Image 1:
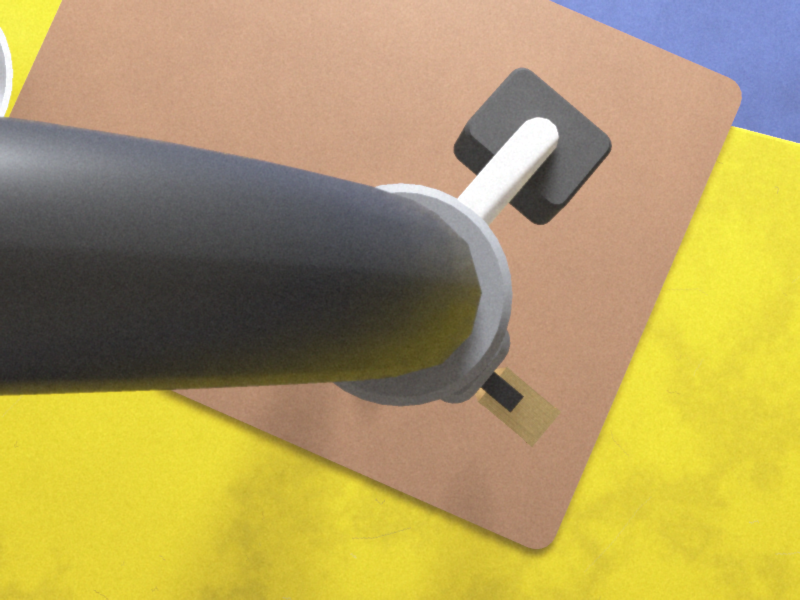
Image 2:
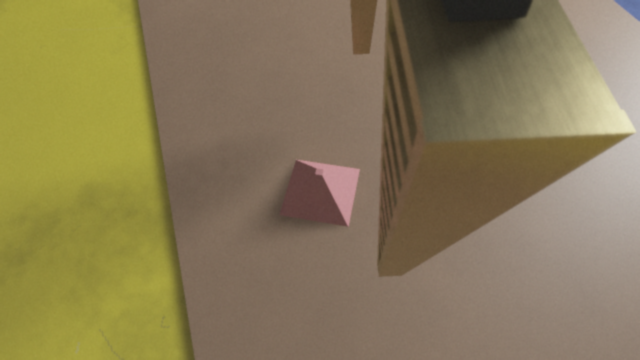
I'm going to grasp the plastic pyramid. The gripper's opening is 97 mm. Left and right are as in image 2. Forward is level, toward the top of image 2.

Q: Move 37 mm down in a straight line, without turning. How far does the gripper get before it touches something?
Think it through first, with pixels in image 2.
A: Path of the gripper's tip: (372, 141) to (367, 194)
Height above the table: 32 mm to -5 mm
After 33 mm, a finger hits the table at (370, 299).
Answer: About 33 mm
